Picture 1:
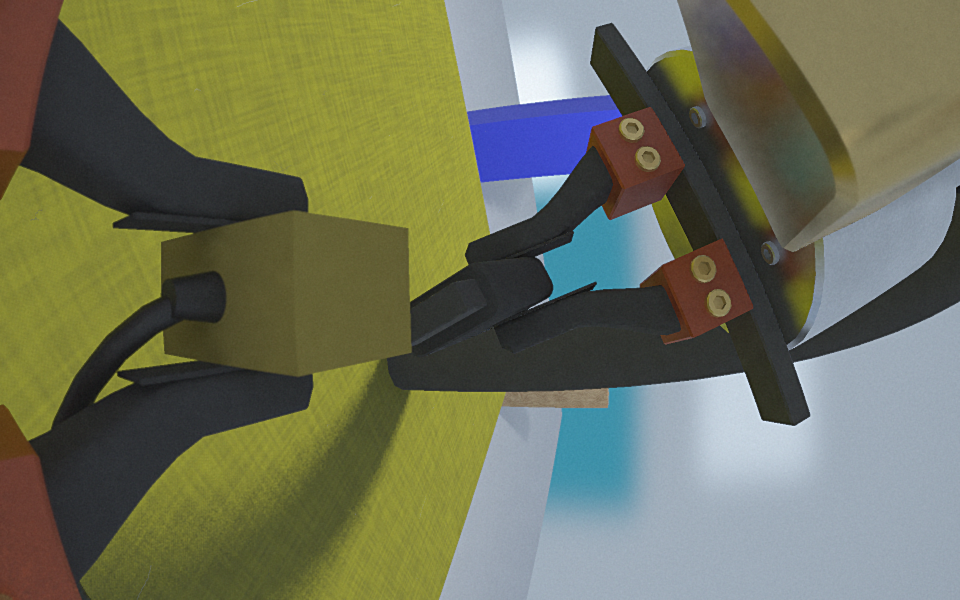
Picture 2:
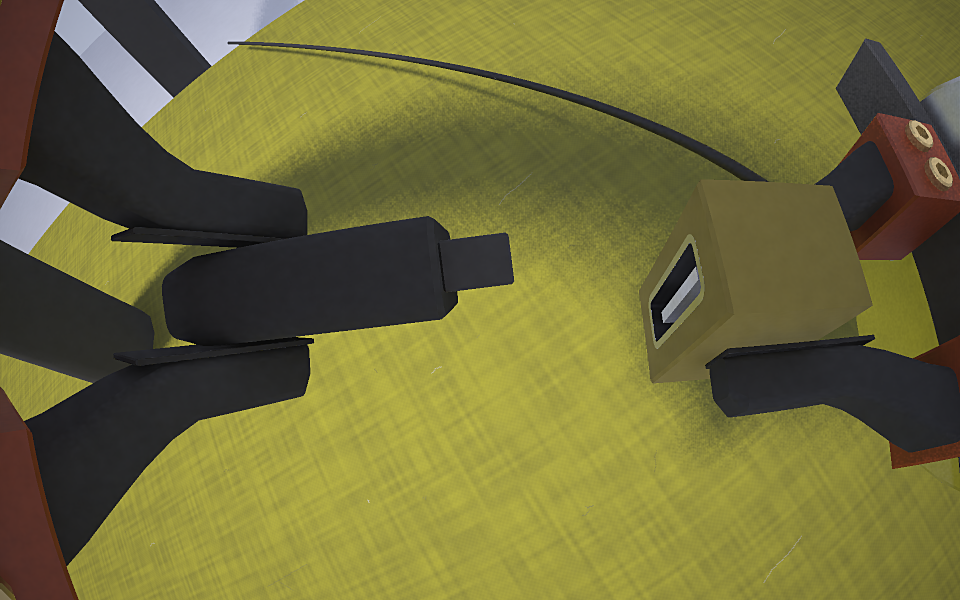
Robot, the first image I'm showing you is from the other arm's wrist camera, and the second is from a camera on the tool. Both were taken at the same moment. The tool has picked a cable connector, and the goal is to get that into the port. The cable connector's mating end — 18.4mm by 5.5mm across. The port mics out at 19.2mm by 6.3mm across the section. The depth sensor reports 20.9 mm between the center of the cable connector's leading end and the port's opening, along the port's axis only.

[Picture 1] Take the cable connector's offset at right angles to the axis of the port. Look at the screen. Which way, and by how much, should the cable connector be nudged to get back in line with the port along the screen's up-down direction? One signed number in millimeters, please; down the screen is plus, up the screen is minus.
-5.2 mm
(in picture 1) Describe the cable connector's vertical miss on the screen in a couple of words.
Too far down
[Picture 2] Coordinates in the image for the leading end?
[508, 259]
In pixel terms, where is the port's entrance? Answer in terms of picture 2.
[672, 298]
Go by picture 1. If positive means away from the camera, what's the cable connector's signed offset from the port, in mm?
-2.1 mm
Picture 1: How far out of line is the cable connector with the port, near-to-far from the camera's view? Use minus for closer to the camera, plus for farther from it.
-2.1 mm
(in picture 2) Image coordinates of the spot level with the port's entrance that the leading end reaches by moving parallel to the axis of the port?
[670, 254]
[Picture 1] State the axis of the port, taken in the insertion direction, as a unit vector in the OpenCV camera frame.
[-0.45, 0.03, -0.89]
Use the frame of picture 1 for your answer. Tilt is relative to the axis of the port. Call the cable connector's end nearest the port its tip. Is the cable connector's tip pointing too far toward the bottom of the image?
Yes
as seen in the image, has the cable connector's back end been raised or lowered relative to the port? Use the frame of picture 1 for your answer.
it's been raised.
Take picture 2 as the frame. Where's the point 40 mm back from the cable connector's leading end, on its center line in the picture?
[220, 299]
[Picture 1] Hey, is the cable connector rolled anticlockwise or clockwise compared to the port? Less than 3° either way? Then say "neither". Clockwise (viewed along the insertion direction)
clockwise
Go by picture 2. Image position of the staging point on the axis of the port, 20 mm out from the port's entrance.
[517, 304]
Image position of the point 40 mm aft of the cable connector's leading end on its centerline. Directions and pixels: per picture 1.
[511, 293]
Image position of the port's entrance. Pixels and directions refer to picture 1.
[327, 293]
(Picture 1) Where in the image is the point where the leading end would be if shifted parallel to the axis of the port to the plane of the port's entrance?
[340, 328]
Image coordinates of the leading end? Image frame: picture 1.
[422, 319]
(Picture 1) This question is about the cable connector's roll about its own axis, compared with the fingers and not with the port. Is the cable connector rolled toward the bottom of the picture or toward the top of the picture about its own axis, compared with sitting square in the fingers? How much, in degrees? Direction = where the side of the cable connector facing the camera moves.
up, 2°
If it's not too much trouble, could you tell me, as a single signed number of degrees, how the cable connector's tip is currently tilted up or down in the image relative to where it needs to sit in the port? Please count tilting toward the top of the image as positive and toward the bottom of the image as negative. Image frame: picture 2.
+5°
